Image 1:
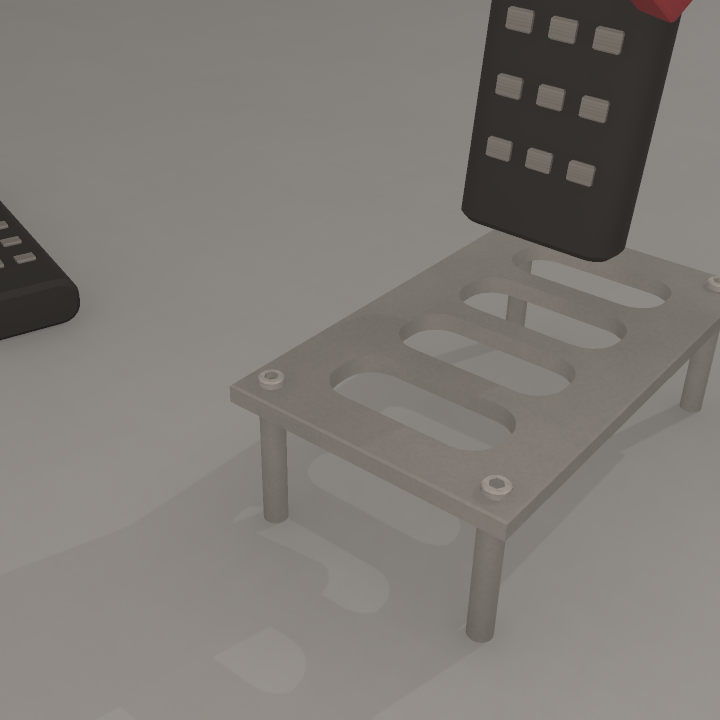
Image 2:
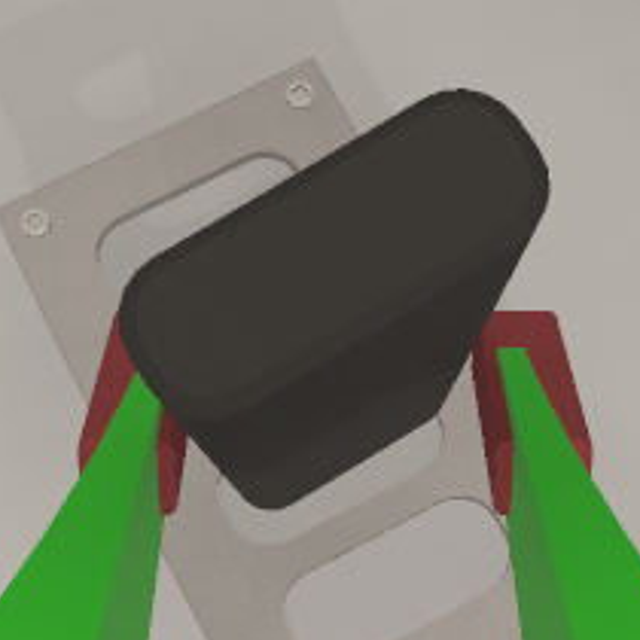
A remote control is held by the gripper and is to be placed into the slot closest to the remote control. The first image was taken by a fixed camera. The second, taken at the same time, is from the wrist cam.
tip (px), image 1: (539, 233)
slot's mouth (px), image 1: (540, 311)
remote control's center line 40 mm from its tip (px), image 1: (578, 29)
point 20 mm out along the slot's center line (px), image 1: (551, 223)
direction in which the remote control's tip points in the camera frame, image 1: [-0.08, 0.85, 0.52]
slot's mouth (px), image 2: (331, 460)
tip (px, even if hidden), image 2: (335, 426)
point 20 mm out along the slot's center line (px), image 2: (333, 439)
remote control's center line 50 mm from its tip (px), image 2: (336, 379)
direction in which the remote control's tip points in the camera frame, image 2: [0.00, 0.41, 0.91]
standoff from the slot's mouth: 18 mm
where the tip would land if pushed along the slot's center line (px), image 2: (333, 446)
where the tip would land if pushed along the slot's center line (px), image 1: (530, 312)
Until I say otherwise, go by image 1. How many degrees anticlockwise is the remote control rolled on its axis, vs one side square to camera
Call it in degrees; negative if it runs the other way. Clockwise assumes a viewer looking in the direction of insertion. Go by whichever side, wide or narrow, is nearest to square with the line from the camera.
-22
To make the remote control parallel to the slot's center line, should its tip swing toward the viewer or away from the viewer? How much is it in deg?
away, 1 degree
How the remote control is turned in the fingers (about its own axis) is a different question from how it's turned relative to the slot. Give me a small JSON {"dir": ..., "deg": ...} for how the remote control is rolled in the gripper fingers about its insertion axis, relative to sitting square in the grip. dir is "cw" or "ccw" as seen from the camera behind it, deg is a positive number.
{"dir": "ccw", "deg": 32}
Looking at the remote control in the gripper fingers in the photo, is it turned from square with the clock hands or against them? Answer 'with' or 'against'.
against
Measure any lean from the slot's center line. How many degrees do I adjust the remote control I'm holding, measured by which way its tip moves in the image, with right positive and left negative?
4°
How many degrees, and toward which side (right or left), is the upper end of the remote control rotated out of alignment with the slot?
4° to the right
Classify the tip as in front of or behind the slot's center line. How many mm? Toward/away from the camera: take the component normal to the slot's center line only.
in front, 1 mm
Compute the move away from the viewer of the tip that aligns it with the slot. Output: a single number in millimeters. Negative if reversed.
+1
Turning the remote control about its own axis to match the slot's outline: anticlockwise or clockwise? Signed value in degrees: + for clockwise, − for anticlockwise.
+3
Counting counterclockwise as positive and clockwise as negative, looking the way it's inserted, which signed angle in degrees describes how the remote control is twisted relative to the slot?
3°
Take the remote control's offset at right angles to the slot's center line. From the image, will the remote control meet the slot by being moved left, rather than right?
No
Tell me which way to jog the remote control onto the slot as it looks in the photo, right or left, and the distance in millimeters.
Right, 2 millimeters
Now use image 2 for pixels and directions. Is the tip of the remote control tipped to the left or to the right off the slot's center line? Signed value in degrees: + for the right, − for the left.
+1
